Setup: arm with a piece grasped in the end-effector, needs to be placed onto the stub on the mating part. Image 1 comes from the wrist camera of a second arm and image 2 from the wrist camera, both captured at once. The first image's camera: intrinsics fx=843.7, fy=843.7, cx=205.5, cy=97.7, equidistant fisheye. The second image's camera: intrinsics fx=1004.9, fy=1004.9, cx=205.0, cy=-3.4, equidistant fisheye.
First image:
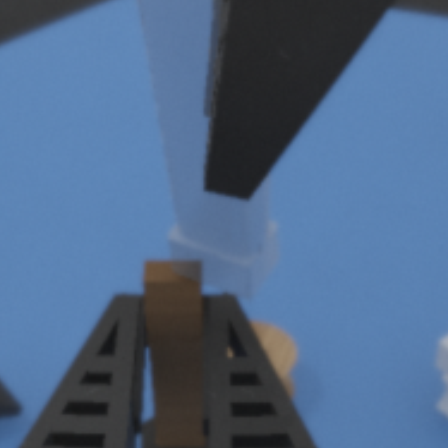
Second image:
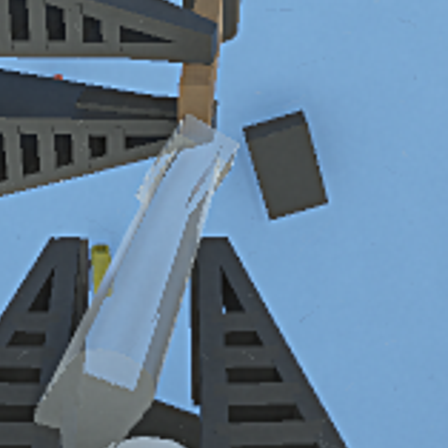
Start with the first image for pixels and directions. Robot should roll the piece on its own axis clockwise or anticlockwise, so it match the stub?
anticlockwise
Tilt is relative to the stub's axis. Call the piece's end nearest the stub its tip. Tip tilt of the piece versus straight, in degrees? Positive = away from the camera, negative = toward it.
+5.9°
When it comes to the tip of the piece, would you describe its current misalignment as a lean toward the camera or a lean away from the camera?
Away
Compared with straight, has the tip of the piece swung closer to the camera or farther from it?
farther
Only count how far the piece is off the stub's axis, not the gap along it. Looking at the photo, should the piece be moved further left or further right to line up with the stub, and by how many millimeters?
Further left, 8.6 mm
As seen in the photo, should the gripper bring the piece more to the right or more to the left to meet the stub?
It should bring it more to the left.
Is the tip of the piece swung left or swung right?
It's swung right.
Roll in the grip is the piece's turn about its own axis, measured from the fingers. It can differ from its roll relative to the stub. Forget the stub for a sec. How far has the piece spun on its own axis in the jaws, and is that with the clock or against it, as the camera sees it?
30.4 degrees with the clock
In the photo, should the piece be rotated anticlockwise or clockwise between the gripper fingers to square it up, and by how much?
It should be rotated 30.4° anticlockwise between the fingers.
